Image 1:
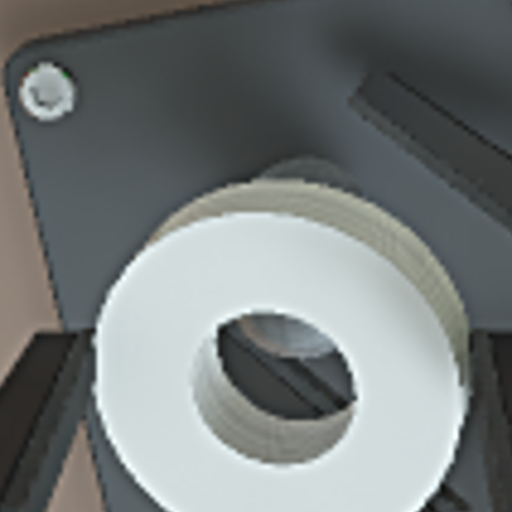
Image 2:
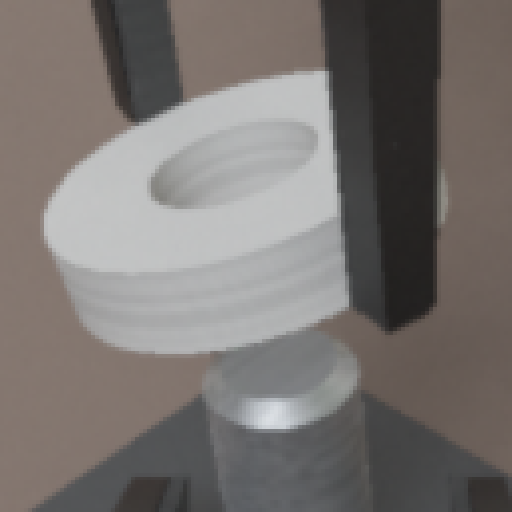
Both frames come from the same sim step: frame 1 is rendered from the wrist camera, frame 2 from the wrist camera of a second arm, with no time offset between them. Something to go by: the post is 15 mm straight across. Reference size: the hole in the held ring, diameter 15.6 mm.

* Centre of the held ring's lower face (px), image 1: [294, 348]
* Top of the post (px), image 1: [298, 297]
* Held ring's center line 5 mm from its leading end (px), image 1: [281, 372]
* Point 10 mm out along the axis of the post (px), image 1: [295, 330]
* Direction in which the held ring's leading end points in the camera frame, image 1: [0.20, -0.27, 0.94]
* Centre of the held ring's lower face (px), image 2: [261, 241]
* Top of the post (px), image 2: [279, 361]
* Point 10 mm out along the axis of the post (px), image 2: [268, 278]
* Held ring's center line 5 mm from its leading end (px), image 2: [244, 194]
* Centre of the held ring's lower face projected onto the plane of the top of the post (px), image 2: [277, 362]
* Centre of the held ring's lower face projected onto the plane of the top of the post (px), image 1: [298, 299]

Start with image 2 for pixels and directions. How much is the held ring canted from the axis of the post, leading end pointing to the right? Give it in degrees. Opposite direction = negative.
11

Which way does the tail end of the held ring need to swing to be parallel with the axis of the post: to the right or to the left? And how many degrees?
11 deg right

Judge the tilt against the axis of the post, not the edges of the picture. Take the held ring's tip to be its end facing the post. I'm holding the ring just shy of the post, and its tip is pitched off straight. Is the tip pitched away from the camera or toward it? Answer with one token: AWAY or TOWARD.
TOWARD

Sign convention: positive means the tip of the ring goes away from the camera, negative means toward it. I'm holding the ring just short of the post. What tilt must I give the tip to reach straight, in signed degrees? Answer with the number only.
7
